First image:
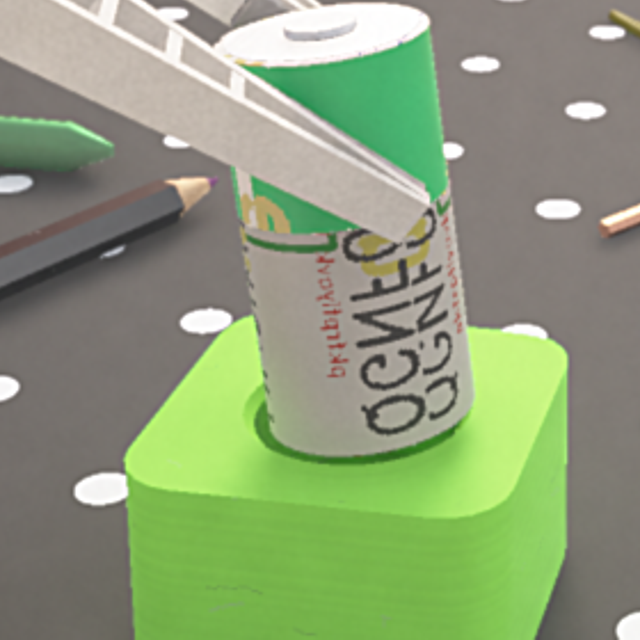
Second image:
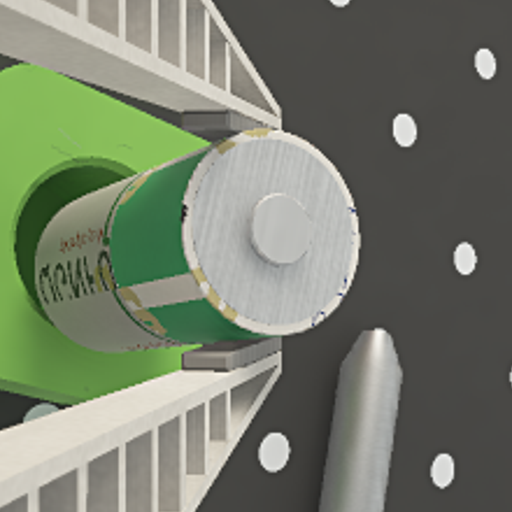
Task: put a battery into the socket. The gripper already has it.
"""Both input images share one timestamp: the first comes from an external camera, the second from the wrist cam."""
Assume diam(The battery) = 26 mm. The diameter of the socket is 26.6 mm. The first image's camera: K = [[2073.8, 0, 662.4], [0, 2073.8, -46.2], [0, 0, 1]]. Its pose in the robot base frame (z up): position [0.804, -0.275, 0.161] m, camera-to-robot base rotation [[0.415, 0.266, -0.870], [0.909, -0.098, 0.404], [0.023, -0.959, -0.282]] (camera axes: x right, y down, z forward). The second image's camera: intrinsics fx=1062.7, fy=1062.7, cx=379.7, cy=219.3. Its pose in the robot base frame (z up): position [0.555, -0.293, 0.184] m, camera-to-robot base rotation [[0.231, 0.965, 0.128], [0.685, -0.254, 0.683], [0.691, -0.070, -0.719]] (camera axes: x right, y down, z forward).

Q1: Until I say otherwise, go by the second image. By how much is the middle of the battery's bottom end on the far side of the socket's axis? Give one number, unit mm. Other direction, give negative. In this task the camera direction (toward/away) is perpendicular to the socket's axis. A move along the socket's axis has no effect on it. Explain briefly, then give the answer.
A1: The second image: tip at (113,271), socket at (96,246)
The first image: tip at (373,410), socket at (358,406)
Let g be the gap along the axis, d the offset away from the second image's camera, and s the offset downward in the second image
s ≈ 4.3 mm
In the second image it looks 2.1 mm out along the axis: 0.49 g + 0.87 d - 0.02 s = 2.1
In the first image it looks -0.6 mm out along the axis: 0.88 g + 0.03 d - 0.48 s = -0.6
Solving: g = 1.6 mm, d = 1.6 mm
Answer: 1.6

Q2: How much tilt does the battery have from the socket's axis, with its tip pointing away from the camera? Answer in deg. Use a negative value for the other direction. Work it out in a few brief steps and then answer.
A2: Tip at (113,271)
50 mm back along its center line: (276,230)
If it were straight, that would be at (313,257)
The difference has a component of 31.8 px towards the camera
At about 6.16 px/mm, that's 31.8 / 6.16 = 5.2 mm
Its rear end leans asin(5.2 / 50) = 6° that way, so its tip points away from the camera
Answer: 6

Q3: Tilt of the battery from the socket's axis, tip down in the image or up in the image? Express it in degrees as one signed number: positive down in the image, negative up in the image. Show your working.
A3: Tip at (113,271)
50 mm back along its center line: (276,230)
If it were straight, that would be at (313,257)
The difference has a component of 30.3 px up in the image
At about 7.94 px/mm, that's 30.3 / 7.94 = 3.8 mm
Its rear end leans asin(3.8 / 50) = 4° that way, so its tip points down in the image
Answer: 4

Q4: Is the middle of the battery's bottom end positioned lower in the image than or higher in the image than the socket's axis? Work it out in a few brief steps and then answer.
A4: Tip at (113,271), socket at (96,246)
Gap along the axis ≈ 1.6 mm
Pushed straight in, it lands at (107,272)
Its miss has a component of 26.6 px down in the image
Scale that way ≈ 6.17 px/mm
Offset = 26.6 / 6.17 = 4.3 mm
Answer: Lower
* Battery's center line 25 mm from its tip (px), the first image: (348,225)
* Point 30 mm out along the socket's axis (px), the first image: (353,190)
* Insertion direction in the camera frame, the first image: [-0.02, 0.96, 0.28]
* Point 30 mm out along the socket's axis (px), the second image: (202,235)
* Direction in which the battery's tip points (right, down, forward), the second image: [-0.61, 0.14, 0.78]
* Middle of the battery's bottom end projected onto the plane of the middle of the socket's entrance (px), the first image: (373,421)

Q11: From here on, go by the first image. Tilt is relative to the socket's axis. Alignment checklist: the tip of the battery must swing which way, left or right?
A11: left

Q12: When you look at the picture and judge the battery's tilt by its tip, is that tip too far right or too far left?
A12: The tip is too far right.
